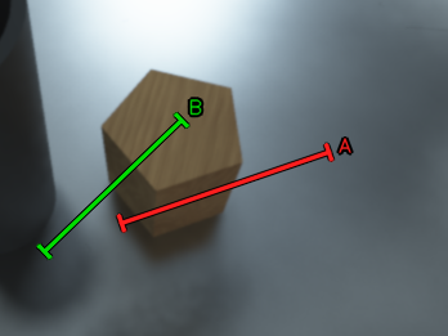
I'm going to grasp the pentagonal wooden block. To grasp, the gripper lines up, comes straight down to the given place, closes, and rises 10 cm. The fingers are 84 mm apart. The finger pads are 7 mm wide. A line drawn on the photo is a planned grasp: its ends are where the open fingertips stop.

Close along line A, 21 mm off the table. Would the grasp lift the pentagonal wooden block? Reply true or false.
false
